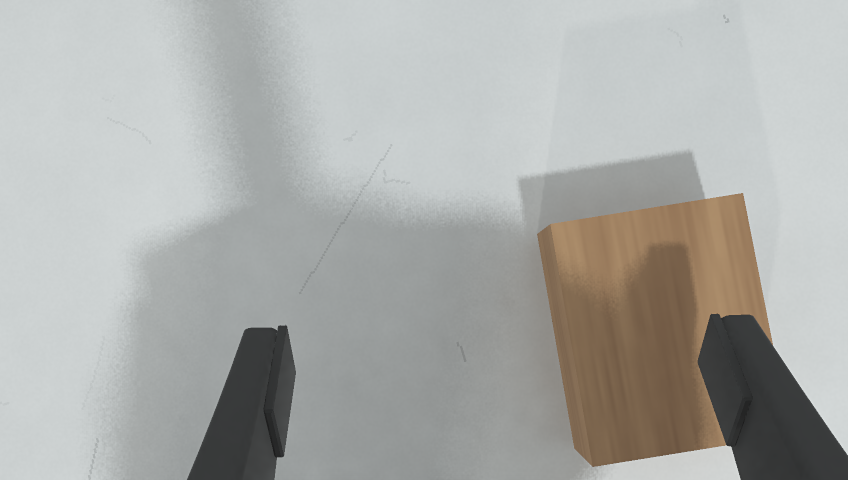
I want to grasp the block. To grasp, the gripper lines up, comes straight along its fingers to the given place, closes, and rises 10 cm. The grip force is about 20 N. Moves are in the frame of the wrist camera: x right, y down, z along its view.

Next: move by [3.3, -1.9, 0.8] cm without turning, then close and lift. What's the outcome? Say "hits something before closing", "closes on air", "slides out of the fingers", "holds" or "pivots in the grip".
closes on air

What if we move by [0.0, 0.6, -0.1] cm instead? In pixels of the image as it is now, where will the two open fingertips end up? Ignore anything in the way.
[290, 385] and [705, 375]
